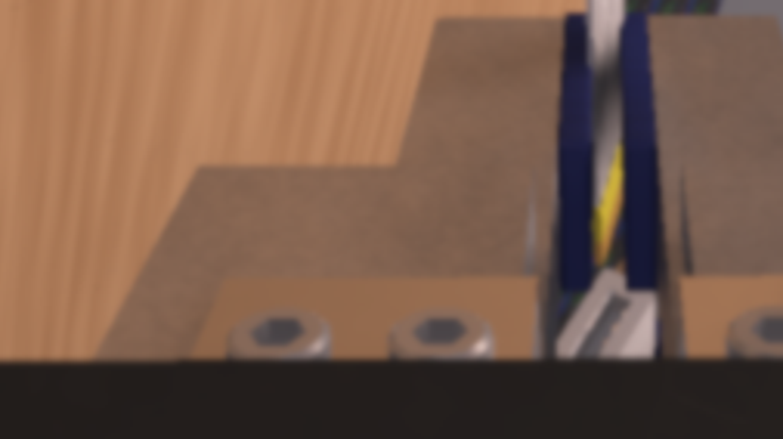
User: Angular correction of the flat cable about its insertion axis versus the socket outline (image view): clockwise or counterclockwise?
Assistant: clockwise
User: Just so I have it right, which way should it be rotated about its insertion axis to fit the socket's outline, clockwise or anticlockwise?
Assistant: Clockwise
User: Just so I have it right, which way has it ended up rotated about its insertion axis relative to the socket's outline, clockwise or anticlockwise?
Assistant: Anticlockwise
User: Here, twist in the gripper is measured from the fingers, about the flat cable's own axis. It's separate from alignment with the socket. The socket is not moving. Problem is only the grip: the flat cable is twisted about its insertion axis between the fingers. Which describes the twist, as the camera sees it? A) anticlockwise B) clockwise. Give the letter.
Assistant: B
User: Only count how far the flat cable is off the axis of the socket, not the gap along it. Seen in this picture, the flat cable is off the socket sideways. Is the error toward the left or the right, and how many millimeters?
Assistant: Toward the right, 1.7 mm
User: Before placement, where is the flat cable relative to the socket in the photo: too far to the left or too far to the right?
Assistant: It's too far to the right.
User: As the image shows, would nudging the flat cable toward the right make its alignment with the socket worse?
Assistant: Yes
